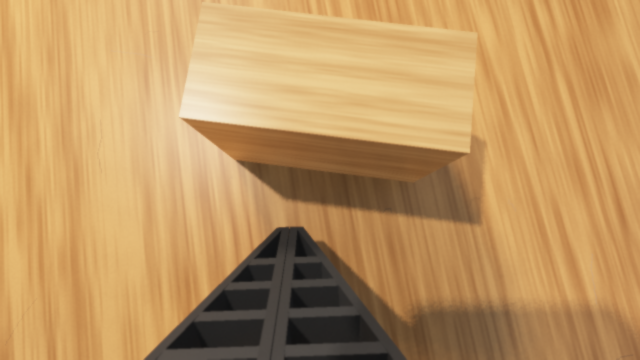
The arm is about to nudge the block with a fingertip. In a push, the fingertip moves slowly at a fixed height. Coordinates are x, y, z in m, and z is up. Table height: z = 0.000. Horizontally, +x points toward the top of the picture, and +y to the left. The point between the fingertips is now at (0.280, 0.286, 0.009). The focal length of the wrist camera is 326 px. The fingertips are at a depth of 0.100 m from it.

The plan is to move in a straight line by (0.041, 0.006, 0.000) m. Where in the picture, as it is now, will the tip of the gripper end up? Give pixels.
(273, 121)

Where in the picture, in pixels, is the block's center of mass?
(328, 110)

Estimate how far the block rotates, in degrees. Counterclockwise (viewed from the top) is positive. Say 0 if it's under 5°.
-32

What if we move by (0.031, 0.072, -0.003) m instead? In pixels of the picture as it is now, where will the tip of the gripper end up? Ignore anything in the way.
(76, 153)

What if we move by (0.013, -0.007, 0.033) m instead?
(312, 196)
